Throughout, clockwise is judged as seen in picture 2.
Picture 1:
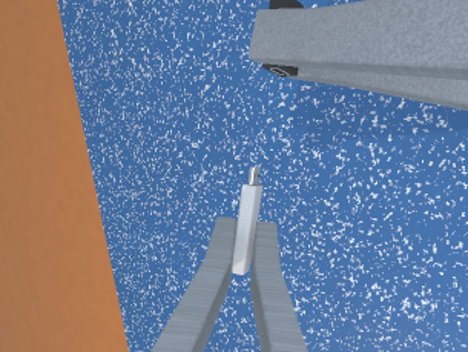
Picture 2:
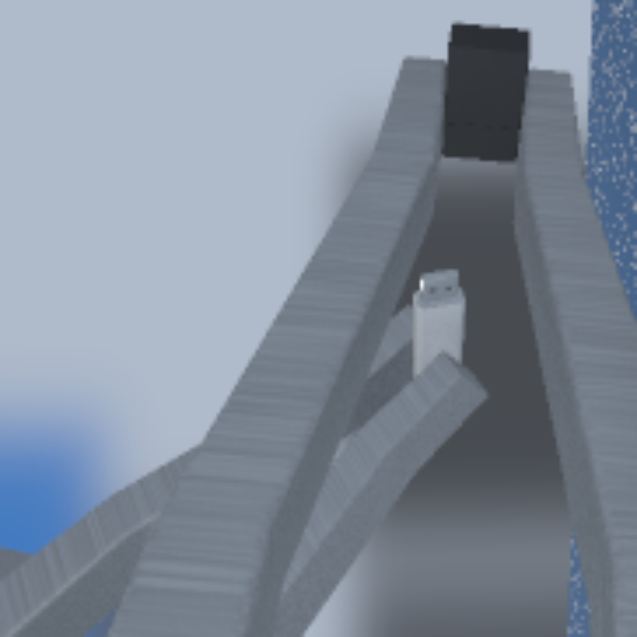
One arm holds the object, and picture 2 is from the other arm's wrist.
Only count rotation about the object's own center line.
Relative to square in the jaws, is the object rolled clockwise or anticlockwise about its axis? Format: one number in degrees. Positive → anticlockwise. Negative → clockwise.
-17.2
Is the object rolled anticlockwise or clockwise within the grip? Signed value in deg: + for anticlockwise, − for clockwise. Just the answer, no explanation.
-17.2
